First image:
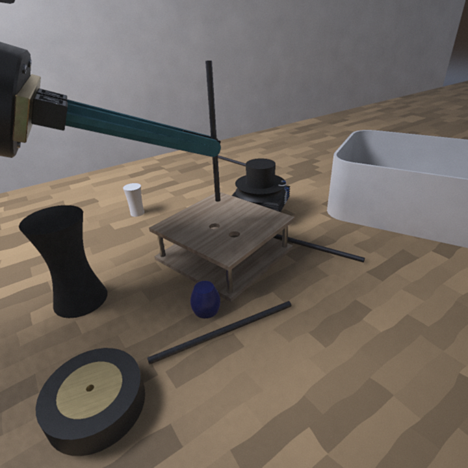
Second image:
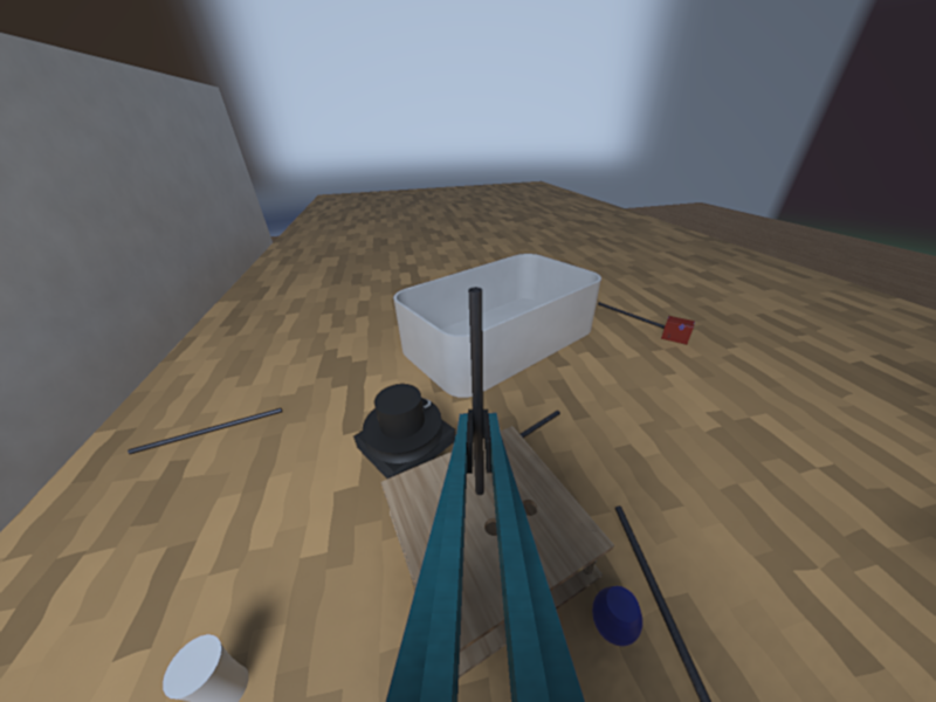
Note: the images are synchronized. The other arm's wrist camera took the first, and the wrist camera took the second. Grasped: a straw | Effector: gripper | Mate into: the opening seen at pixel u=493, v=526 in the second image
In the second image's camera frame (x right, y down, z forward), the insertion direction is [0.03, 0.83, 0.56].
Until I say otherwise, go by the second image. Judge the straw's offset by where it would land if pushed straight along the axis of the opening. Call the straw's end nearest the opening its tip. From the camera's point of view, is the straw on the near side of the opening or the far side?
The far side.

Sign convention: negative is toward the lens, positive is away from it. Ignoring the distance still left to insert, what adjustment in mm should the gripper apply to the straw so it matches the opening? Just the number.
-6.5
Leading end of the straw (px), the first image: (217, 200)
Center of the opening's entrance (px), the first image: (214, 226)
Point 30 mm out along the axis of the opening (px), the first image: (212, 194)
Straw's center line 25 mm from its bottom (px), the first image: (216, 172)
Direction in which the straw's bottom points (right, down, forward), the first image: [0.03, 0.85, 0.52]
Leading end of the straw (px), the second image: (479, 491)
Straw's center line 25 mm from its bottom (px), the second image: (479, 458)
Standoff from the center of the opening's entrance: 19.8 mm
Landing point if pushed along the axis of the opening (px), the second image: (480, 514)
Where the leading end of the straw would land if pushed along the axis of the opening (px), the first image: (219, 220)

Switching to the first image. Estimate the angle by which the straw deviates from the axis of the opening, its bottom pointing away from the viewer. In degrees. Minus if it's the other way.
0
